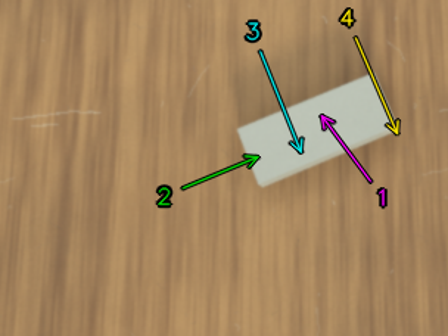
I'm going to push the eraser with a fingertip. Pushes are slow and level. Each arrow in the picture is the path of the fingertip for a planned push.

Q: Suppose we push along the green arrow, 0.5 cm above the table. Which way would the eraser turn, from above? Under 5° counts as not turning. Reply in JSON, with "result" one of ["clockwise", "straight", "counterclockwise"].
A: {"result": "straight"}
